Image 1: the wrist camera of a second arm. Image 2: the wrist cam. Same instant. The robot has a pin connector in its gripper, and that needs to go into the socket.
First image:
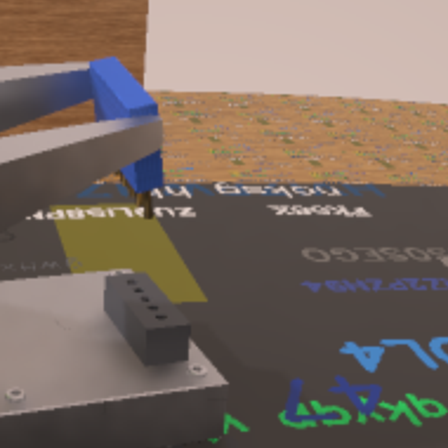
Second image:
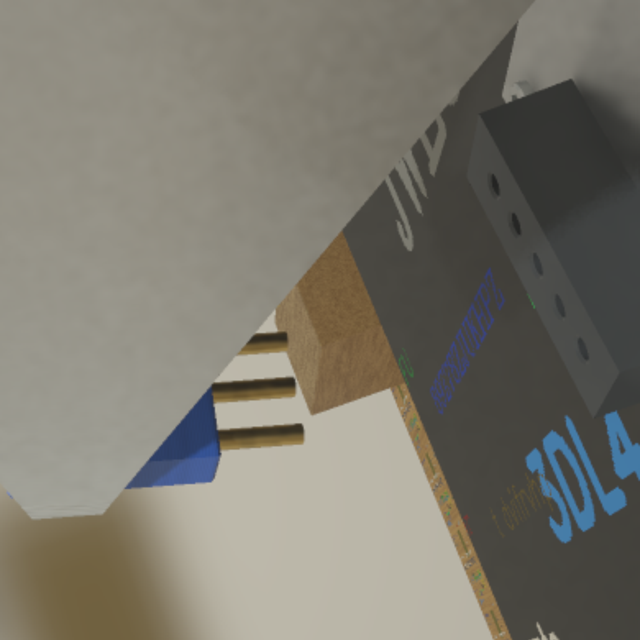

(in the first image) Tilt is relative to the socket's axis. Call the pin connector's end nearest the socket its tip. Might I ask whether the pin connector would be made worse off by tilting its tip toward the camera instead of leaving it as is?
No
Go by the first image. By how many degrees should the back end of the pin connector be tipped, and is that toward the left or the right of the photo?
7.2°, toward the right.
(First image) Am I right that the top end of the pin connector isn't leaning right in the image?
Yes
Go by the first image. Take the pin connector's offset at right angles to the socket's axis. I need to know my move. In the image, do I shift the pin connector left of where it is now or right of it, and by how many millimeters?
Right of it, 4.3 mm
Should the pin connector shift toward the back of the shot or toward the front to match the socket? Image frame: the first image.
Toward the back
